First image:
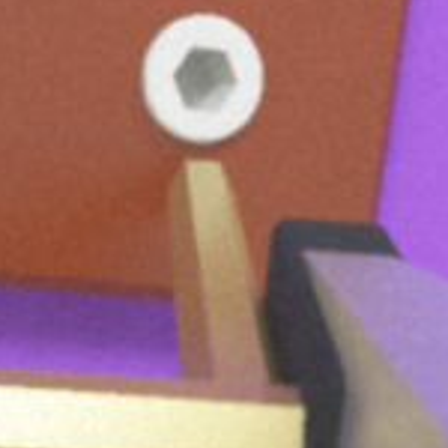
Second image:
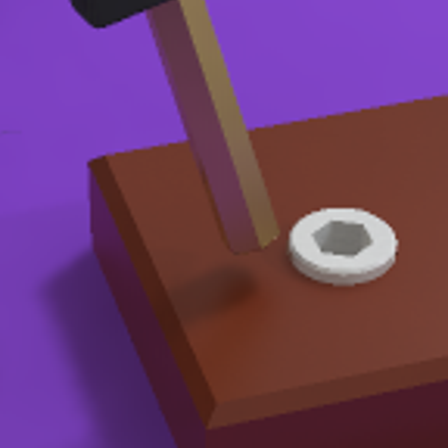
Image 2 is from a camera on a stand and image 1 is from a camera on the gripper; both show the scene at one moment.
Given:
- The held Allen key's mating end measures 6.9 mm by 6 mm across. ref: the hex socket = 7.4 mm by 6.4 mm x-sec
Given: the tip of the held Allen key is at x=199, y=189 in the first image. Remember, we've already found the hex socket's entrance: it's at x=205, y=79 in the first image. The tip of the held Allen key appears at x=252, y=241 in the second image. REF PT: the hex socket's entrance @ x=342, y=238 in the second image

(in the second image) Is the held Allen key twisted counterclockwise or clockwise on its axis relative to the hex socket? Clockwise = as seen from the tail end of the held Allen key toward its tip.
counterclockwise
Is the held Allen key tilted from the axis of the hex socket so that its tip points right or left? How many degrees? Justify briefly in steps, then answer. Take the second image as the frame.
Tip at x=252, y=241
20 mm back along its center line: x=202, y=89
If it were straight, that would be at x=253, y=97
The difference has a component of 52.0 px left
At about 9.04 px/mm, that's 52.0 / 9.04 = 5.8 mm
Its tail end leans asin(5.8 / 20) = 17° that way, so its tip points right
Answer: right, 17°
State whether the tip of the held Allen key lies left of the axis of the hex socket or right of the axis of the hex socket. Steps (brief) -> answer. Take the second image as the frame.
Tip at x=252, y=241, hex socket at x=342, y=238
Gap along the axis ≈ 2.3 mm
Pushed straight in, it lands at x=252, y=256
Its miss has a component of 89.7 px left
Scale that way ≈ 8.6 px/mm
Offset = 89.7 / 8.6 = 10.4 mm
Answer: left
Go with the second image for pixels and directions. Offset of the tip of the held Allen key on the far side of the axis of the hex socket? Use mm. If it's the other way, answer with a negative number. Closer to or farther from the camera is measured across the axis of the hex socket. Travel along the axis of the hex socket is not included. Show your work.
The second image: tip at x=252, y=241, hex socket at x=342, y=238
The first image: tip at x=199, y=189, hex socket at x=205, y=79
Let g be the gap along the axis, d the offset away from the second image's camera, and s the offset to the right in the second image
s ≈ -10.4 mm
In the second image it looks -0.7 mm out along the axis: 0.79 g + 0.61 d + 0.01 s = -0.7
In the first image it looks -1.2 mm out along the axis: 0.3 g - 0.83 d + 0.48 s = -1.2
Solving: g = 2.2 mm, d = -3.8 mm
Answer: -3.8
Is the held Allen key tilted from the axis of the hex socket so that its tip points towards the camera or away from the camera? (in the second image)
towards
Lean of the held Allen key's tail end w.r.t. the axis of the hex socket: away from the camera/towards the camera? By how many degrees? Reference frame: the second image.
away, 8°
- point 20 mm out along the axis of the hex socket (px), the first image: x=272, y=74
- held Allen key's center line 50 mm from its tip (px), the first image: x=228, y=368
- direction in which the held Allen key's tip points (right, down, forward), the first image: [0.01, -0.43, 0.90]
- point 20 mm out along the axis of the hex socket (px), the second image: x=347, y=96
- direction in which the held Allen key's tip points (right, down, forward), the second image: [0.28, 0.84, 0.46]
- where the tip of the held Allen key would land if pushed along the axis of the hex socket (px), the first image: x=193, y=188
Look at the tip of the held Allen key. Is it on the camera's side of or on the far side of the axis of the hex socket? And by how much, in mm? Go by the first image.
camera's side, 0.6 mm
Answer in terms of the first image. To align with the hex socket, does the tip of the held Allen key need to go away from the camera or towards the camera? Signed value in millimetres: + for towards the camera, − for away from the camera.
-0.6
